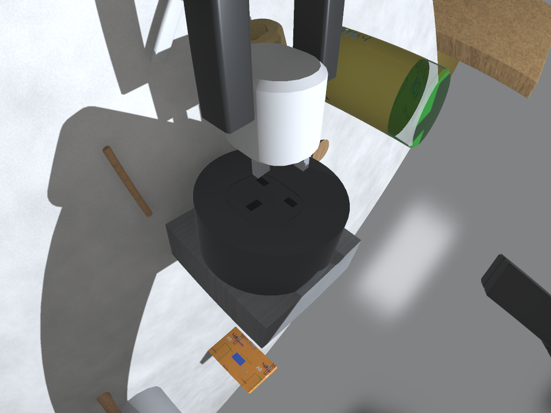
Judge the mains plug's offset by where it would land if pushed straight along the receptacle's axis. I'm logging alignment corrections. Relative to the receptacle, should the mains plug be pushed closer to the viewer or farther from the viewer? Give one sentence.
It should be pushed closer to the viewer.

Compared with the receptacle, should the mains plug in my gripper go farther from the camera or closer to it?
It should go closer to the camera.

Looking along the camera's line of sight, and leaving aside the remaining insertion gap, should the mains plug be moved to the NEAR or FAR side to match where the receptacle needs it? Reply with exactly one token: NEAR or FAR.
NEAR

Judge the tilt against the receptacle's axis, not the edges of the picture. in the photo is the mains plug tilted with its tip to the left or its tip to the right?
right

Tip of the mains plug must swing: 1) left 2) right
1

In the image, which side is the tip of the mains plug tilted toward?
Right

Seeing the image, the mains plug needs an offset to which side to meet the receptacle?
The left

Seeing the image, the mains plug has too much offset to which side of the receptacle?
The right

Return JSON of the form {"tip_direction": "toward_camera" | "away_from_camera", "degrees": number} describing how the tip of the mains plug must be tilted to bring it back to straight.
{"tip_direction": "toward_camera", "degrees": 6.7}

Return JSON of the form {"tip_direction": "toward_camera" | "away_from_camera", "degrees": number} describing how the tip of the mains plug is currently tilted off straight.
{"tip_direction": "away_from_camera", "degrees": 6.7}

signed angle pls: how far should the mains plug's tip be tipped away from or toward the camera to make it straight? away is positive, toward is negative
-6.7°
